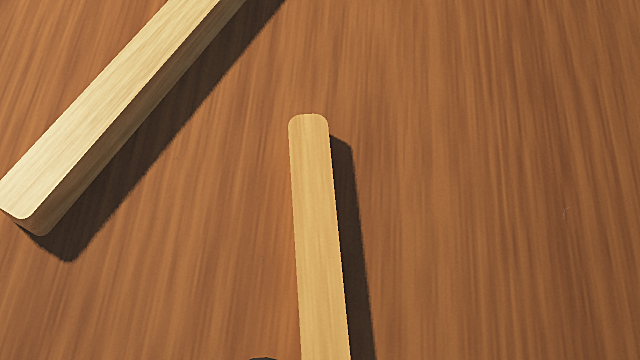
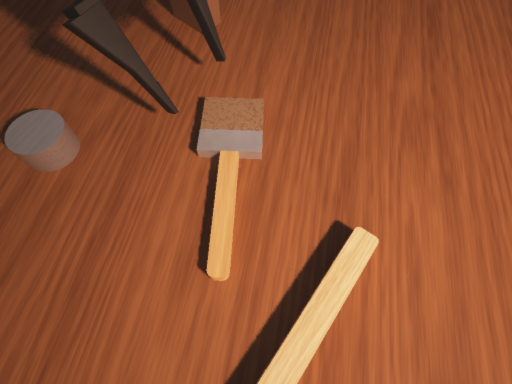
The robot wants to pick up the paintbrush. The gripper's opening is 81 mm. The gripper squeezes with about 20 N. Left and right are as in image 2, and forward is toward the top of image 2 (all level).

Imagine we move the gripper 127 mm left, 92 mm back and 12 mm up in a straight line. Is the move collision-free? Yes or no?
Yes
